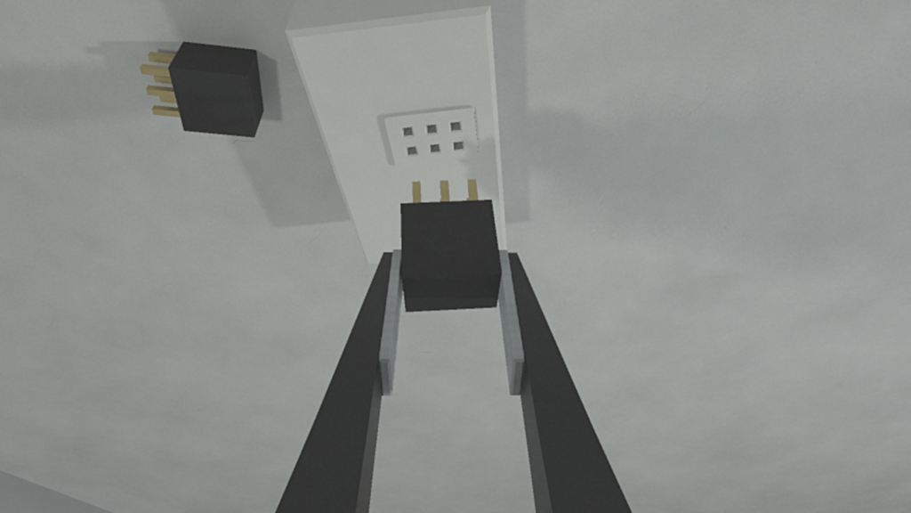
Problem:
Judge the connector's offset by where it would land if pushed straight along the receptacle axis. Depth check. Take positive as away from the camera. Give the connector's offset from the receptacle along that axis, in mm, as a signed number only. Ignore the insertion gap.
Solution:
-4.1
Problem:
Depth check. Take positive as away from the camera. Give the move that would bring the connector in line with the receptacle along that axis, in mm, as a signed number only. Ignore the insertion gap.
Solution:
+4.1
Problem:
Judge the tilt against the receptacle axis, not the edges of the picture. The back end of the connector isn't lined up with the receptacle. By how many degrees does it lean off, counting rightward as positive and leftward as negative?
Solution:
+2°
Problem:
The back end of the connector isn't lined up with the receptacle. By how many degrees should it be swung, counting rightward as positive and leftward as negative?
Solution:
-2°
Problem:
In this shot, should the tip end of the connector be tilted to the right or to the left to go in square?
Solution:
It should be tilted to the right.
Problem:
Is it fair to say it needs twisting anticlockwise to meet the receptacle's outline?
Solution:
Yes
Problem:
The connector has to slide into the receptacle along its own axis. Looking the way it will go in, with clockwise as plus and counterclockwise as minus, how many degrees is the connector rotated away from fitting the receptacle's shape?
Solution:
+7°
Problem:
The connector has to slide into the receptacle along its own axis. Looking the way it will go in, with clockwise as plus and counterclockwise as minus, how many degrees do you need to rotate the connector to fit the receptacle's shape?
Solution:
-7°
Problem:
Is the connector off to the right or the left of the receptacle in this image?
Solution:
The right
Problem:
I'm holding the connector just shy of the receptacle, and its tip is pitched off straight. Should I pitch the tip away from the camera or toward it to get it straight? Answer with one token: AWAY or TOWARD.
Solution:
AWAY
